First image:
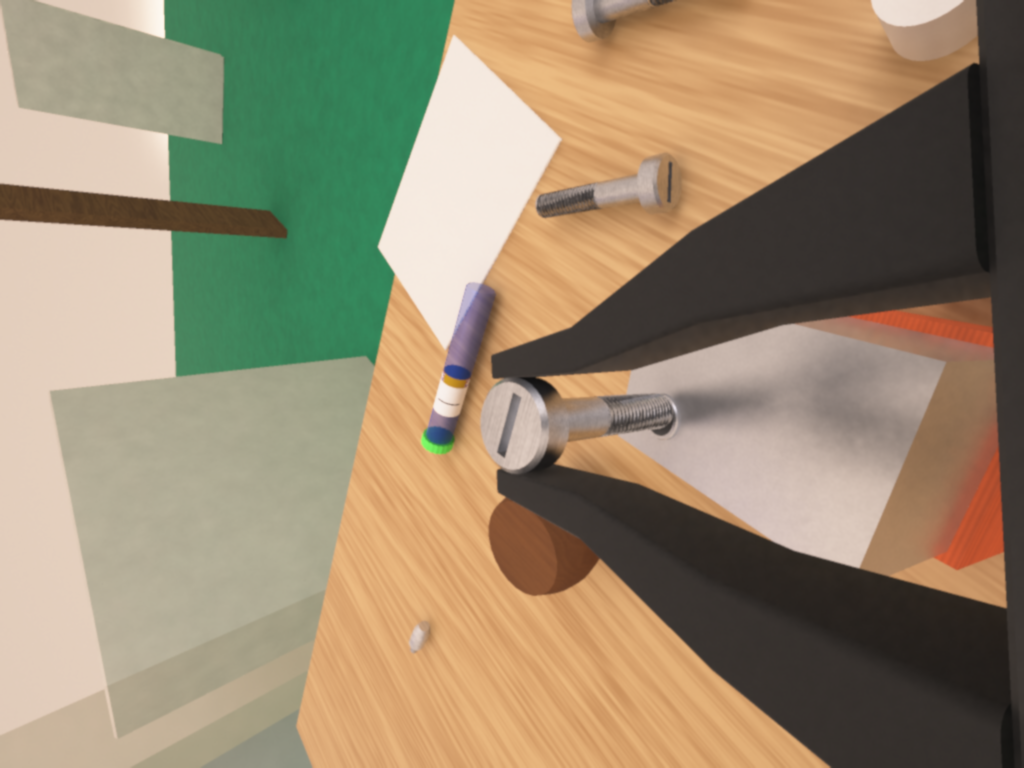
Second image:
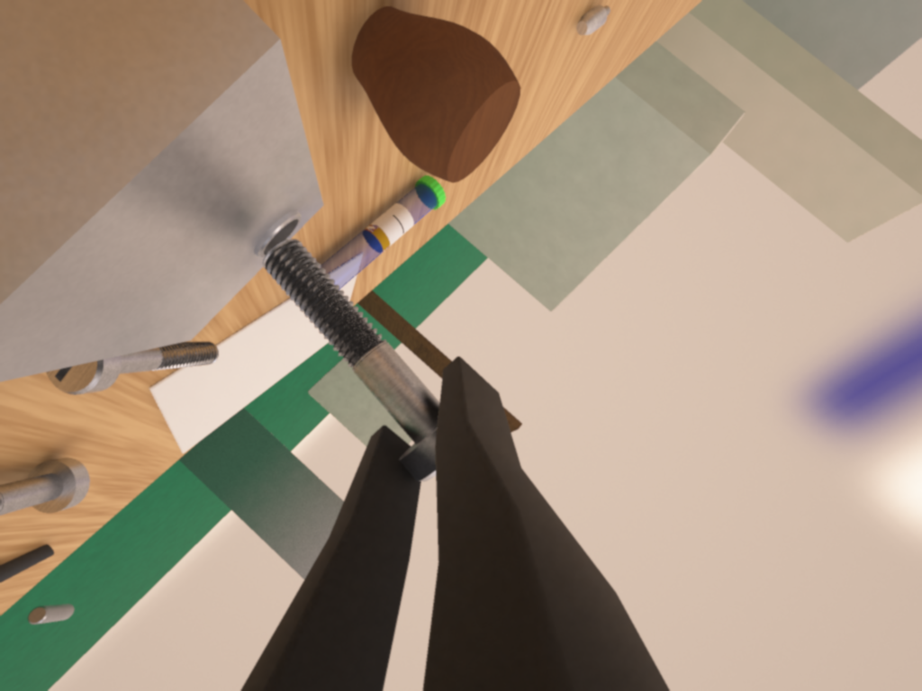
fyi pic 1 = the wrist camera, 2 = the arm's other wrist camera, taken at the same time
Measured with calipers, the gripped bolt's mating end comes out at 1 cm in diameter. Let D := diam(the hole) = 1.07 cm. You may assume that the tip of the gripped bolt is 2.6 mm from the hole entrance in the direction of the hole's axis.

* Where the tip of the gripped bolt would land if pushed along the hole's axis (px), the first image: (664, 410)
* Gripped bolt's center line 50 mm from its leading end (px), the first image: (535, 423)
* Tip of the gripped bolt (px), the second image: (281, 253)
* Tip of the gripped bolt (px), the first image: (657, 410)
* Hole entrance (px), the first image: (659, 417)
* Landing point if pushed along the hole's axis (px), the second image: (271, 244)
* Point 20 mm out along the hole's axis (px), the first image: (602, 422)
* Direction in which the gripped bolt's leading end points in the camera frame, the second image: [-0.66, -0.75, 0.04]
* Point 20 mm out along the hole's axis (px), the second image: (350, 299)
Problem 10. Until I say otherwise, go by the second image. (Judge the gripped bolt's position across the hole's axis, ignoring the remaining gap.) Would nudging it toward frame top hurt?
No
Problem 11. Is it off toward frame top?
No
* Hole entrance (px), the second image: (281, 236)
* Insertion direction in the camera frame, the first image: [0.89, -0.04, 0.46]
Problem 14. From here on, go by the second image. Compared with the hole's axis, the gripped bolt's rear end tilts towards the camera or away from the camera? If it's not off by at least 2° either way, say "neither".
Towards
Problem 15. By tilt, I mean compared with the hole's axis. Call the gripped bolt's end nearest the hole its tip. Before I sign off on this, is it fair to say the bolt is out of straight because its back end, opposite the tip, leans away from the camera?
No
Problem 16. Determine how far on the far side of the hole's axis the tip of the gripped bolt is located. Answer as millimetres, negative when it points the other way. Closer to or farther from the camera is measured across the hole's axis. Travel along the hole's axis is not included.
-1.3
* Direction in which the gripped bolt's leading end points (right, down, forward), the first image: [0.71, -0.01, 0.70]
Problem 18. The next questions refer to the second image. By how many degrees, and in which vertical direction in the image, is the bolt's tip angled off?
7.2° up
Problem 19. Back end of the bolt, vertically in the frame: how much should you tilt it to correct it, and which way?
7.2°, up
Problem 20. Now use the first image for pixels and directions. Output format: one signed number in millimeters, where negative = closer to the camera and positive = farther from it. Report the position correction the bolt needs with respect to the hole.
2.4
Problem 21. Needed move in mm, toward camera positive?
-2.4 mm
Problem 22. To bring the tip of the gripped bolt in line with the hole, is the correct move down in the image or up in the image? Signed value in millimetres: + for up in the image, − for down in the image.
-1.8
